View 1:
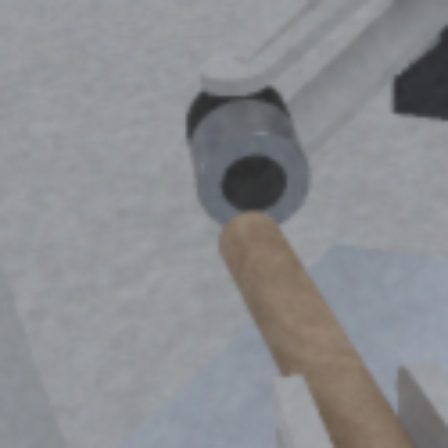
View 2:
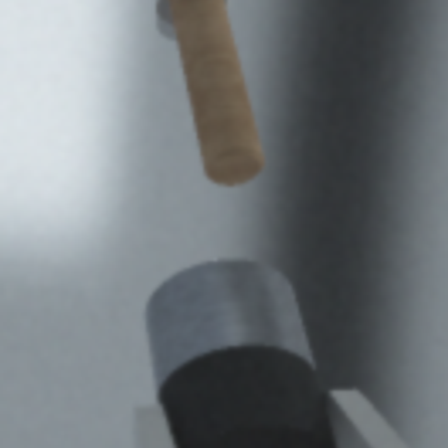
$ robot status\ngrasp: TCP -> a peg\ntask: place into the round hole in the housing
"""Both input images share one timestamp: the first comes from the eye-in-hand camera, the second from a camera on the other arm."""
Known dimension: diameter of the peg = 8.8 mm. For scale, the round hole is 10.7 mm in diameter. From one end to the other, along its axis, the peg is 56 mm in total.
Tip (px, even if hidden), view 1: (247, 237)
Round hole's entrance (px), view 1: (253, 184)
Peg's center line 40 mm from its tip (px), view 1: (351, 420)
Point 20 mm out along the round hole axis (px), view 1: (271, 246)
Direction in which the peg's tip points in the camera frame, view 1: [-0.15, -0.49, 0.86]
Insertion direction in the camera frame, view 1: [0.00, -0.49, 0.87]
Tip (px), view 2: (235, 170)
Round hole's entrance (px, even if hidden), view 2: (218, 307)
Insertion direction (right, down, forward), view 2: [0.02, 0.72, -0.69]
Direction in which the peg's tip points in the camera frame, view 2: [0.05, 0.82, -0.57]
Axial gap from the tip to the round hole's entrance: 29.2 mm
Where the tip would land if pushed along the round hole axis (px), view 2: (275, 324)
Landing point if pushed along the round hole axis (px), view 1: (225, 146)

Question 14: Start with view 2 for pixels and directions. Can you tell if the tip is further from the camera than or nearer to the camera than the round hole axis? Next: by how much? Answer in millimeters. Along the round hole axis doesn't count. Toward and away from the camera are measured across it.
Further, 5.6 mm

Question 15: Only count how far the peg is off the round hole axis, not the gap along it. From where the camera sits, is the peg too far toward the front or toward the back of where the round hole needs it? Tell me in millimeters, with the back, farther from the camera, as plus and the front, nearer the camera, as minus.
+5.6 mm

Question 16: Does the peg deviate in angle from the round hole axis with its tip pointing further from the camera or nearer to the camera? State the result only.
Further

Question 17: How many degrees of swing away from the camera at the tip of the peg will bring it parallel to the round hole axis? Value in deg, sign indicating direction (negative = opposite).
-9

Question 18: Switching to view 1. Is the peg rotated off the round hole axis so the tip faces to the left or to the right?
Left
